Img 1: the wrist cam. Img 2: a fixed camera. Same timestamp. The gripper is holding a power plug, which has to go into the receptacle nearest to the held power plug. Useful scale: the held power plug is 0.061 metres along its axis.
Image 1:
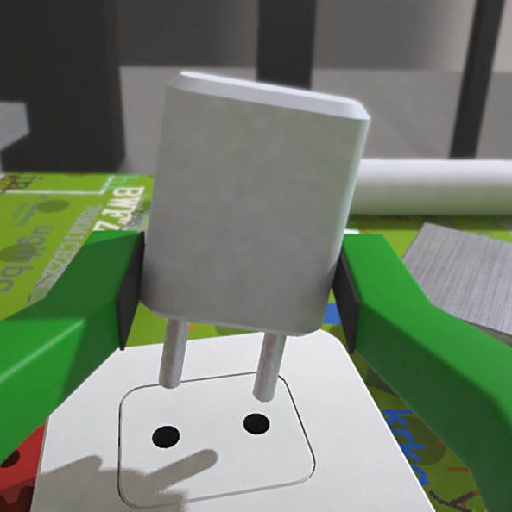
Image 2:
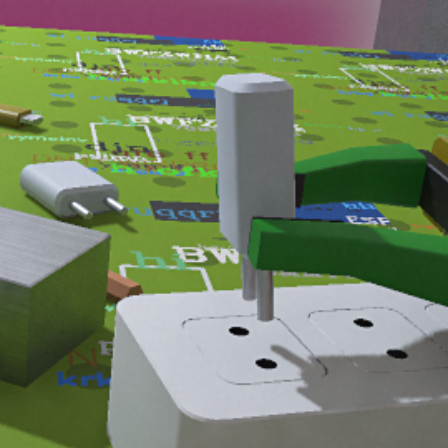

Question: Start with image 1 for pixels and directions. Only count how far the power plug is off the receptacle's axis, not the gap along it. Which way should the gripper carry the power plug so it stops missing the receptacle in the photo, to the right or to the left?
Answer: It should carry it to the left.
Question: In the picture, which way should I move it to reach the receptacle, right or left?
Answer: left
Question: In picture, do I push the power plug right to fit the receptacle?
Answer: No
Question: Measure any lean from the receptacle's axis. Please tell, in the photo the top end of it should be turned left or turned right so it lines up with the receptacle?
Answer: left
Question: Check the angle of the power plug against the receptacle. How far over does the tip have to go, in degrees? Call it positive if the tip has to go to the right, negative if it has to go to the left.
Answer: +9°
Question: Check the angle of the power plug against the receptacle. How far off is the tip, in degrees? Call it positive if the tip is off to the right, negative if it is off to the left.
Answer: -9°
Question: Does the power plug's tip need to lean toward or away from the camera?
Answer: It needs to lean away from the camera.
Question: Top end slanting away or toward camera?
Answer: away
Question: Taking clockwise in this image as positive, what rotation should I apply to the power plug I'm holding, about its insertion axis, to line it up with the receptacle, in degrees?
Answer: -11°
